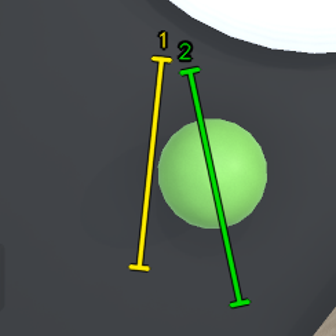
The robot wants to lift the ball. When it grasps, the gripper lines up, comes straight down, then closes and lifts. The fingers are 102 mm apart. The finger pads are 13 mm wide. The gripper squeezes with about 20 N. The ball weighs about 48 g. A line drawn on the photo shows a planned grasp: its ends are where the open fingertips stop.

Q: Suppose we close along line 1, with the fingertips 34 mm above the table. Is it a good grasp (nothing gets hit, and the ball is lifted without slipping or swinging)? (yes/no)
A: no
